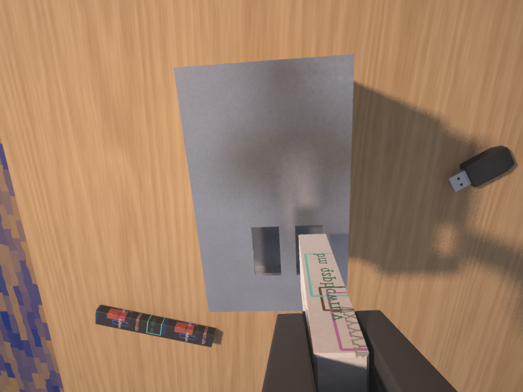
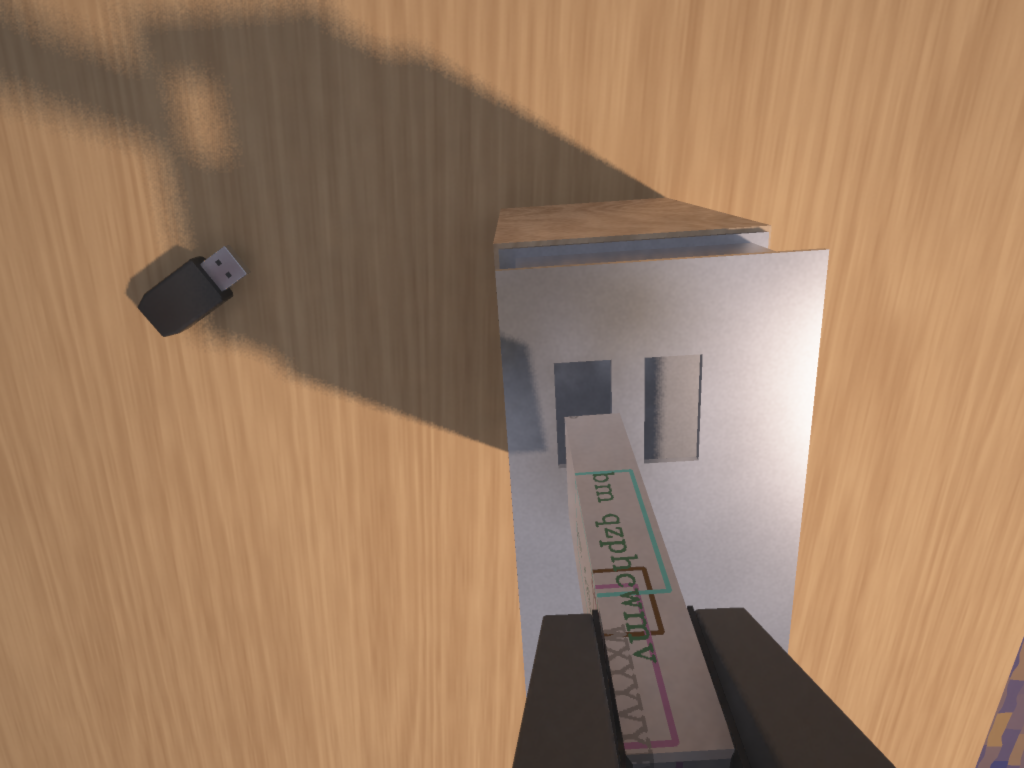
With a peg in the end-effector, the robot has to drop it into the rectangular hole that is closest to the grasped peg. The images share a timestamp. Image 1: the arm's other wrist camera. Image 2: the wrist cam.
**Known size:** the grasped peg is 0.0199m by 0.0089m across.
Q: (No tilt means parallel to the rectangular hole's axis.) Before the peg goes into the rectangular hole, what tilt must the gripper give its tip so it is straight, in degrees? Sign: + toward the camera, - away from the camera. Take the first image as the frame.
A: +7°
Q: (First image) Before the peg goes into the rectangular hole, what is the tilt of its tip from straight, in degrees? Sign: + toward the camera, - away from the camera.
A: -7°
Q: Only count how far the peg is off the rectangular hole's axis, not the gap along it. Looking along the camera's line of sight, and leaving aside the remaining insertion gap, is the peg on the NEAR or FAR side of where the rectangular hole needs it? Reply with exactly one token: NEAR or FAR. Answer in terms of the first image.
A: NEAR
